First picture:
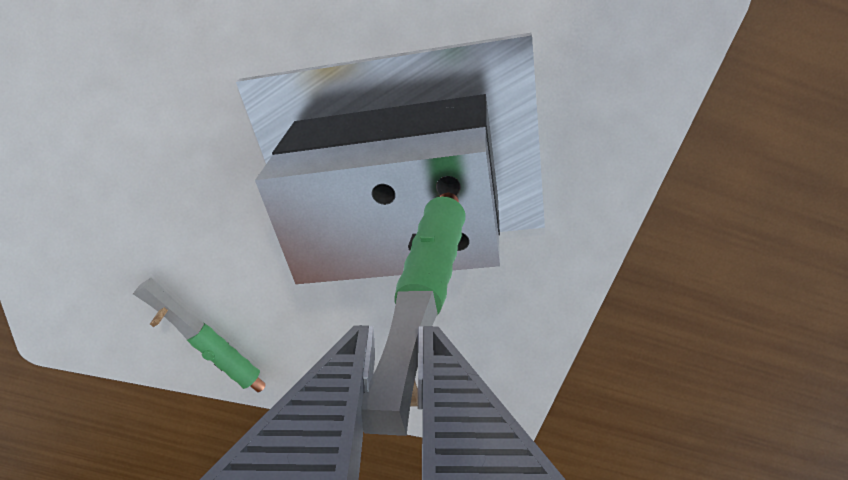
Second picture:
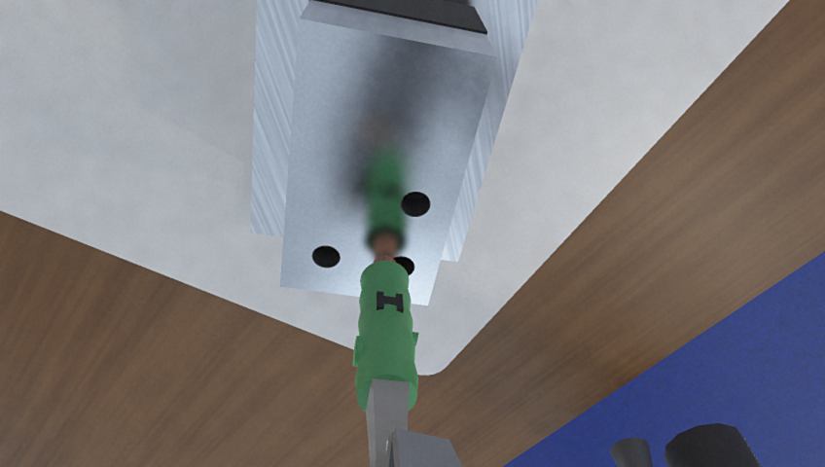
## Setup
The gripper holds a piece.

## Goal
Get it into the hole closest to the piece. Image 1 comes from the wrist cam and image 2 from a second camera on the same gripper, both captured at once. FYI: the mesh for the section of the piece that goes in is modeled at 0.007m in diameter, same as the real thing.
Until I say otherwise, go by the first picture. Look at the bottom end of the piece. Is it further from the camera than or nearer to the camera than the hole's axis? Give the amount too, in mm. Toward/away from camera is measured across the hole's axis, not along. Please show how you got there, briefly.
The first picture: tip at (448, 201), hole at (448, 186)
The second picture: tip at (384, 264), hole at (401, 267)
Let g be the gap along the axis, d the offset away from the first picture's camera, and s the offset to the right in the first picture
s ≈ 0.6 mm
In the first picture it looks 4.8 mm out along the axis: 0.49 g + 0.87 d = 4.8
In the second picture it looks -0.9 mm out along the axis: 0.62 g - 0.32 d + 0.72 s = -0.9
Solving: g = 0.5 mm, d = 5.2 mm
Answer: 5.2 mm further
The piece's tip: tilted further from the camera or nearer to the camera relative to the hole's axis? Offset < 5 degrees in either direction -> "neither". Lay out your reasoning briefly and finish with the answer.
Tip at (448, 201)
50 mm back along its center line: (420, 294)
If it were straight, that would be at (440, 295)
The difference has a component of 1.8 px further from the camera
At about 2.83 px/mm, that's 1.8 / 2.83 = 0.6 mm
Its tail end leans asin(0.6 / 50) = 1° that way, so its tip points nearer to the camera
Answer: neither
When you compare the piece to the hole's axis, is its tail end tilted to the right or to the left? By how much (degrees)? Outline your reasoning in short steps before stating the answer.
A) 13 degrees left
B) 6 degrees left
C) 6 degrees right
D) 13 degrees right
Tip at (448, 201)
50 mm back along its center line: (420, 294)
If it were straight, that would be at (440, 295)
The difference has a component of 19.8 px to the left
At about 3.7 px/mm, that's 19.8 / 3.7 = 5.4 mm
Its tail end leans asin(5.4 / 50) = 6° that way, so its tip points to the right
Answer: B
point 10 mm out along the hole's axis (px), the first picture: (446, 201)
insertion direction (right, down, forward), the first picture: [0.08, -0.57, 0.82]
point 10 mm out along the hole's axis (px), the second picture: (401, 288)
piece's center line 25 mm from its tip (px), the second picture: (385, 315)
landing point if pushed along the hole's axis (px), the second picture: (384, 263)
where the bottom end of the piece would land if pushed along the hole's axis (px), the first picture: (448, 200)
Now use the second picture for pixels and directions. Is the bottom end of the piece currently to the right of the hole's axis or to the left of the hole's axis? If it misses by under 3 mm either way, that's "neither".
left
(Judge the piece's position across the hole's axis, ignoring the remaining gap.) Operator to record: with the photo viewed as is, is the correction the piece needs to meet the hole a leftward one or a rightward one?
Rightward
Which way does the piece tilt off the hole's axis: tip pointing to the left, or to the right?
left
